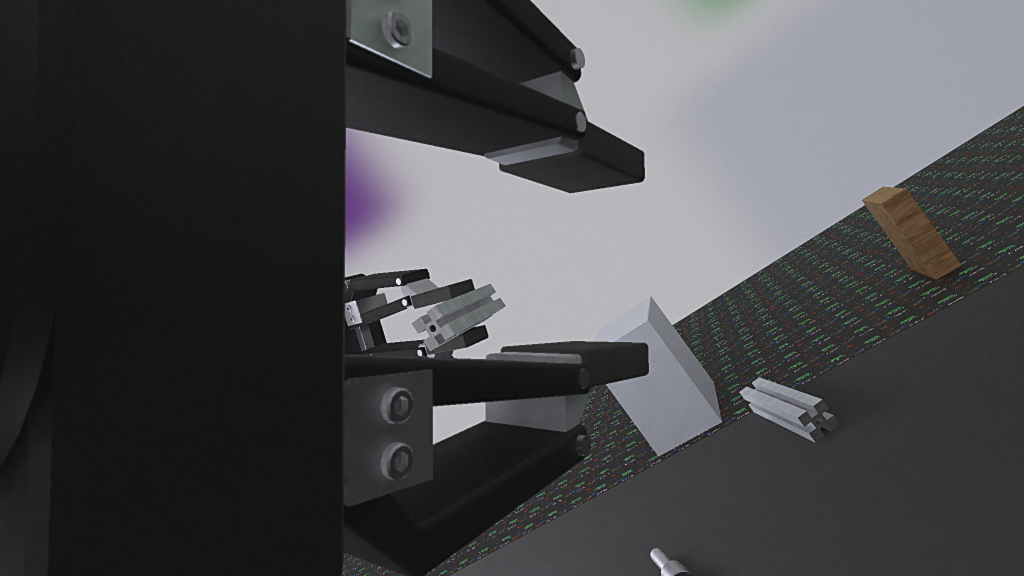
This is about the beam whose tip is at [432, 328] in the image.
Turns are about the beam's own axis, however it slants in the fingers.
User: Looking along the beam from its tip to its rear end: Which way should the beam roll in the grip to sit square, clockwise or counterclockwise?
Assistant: clockwise

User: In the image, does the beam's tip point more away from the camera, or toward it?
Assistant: toward
